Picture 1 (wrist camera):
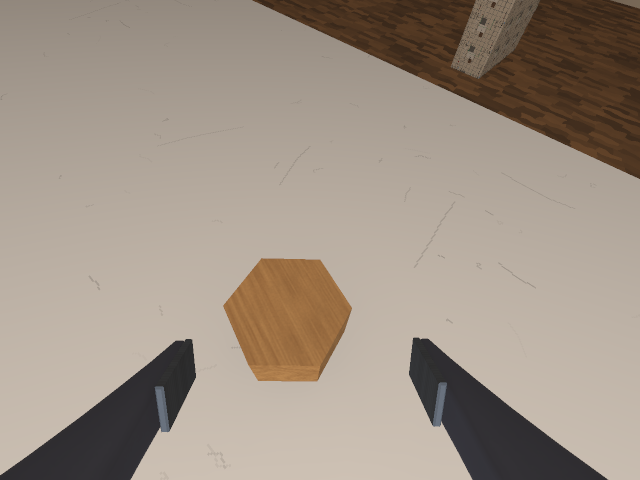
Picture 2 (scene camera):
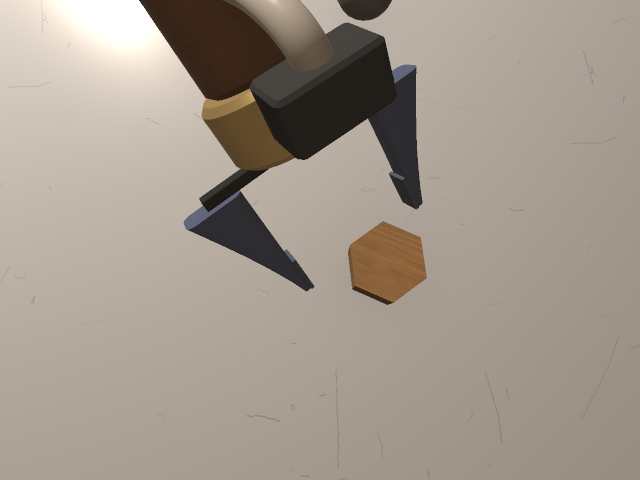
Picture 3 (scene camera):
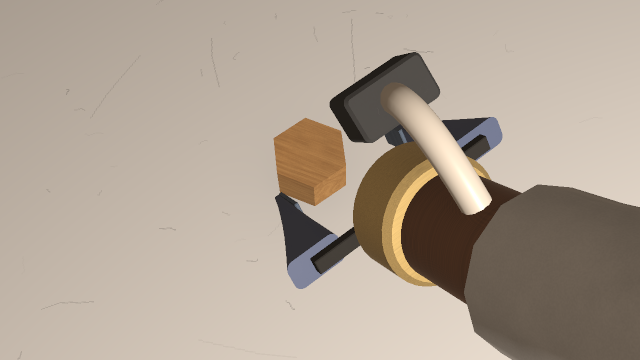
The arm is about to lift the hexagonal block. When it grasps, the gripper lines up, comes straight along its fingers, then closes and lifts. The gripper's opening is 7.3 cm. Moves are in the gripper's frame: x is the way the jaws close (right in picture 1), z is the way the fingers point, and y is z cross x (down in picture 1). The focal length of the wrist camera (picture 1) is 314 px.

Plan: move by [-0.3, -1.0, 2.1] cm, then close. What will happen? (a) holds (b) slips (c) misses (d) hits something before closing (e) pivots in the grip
a

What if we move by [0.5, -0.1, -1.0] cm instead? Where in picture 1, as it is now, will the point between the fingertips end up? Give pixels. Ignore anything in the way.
[319, 374]
